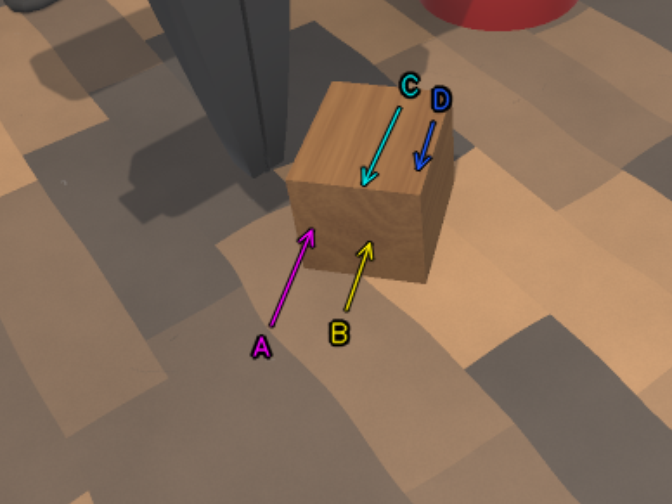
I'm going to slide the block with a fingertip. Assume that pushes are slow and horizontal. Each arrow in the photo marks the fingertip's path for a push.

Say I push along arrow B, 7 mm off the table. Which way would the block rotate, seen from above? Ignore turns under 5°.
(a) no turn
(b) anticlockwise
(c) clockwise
a

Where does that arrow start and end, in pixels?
From (346, 309) to (369, 243)
